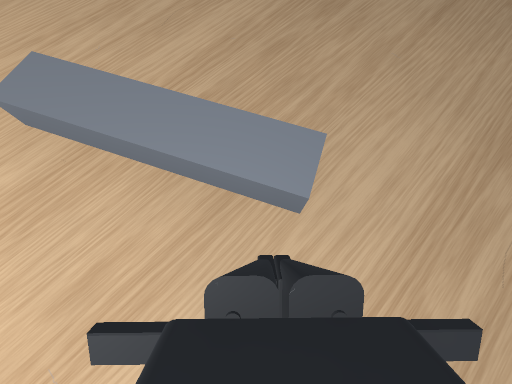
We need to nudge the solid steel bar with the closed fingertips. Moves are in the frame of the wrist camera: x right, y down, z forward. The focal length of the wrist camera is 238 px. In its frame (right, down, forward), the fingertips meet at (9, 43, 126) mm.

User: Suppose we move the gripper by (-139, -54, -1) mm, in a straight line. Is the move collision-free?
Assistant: Yes.

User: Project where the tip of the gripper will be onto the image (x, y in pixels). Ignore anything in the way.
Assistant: (9, 170)

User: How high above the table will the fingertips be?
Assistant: 33 mm

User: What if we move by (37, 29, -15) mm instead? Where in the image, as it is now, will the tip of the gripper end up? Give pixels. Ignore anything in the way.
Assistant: (354, 344)

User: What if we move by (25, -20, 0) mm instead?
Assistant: (321, 235)

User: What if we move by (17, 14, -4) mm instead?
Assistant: (306, 301)
